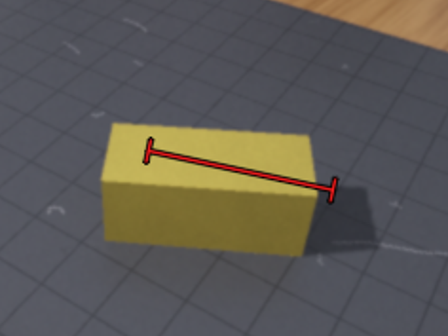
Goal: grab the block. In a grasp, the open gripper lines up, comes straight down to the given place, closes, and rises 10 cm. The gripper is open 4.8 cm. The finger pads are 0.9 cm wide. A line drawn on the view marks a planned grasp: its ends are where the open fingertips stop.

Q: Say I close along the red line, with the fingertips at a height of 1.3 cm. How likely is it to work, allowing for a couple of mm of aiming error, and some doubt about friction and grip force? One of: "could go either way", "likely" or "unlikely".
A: unlikely
